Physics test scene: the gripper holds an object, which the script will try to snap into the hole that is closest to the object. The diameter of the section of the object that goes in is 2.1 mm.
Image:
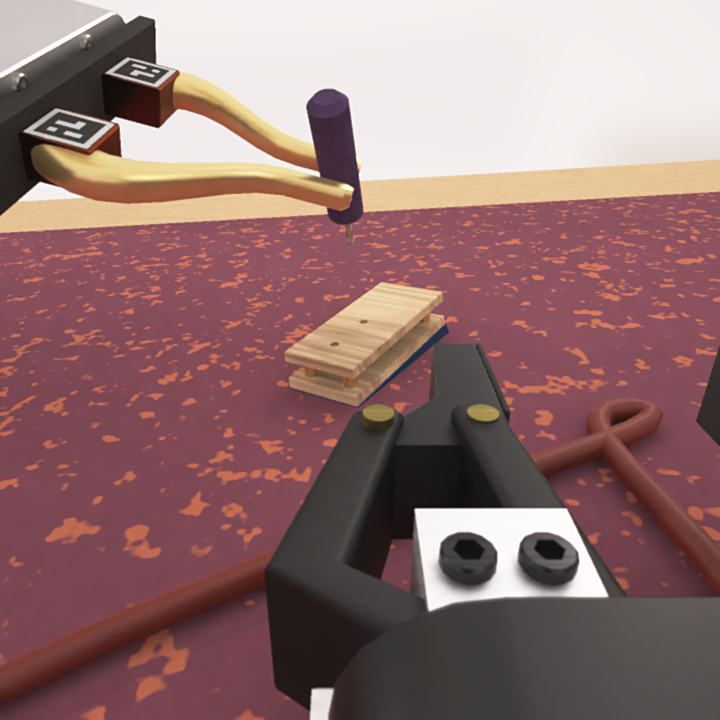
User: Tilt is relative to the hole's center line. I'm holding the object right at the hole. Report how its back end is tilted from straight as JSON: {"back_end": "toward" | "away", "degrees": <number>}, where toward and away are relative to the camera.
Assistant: {"back_end": "toward", "degrees": 28}

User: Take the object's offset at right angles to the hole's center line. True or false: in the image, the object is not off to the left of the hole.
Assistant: False

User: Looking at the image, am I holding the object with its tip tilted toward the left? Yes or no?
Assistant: No

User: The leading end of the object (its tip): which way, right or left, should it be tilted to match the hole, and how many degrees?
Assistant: Left, 2°

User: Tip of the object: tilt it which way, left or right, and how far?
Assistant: 2° to the left

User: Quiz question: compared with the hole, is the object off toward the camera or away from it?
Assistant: Toward it

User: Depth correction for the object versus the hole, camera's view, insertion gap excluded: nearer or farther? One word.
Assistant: farther

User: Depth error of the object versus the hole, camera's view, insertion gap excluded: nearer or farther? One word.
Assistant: nearer
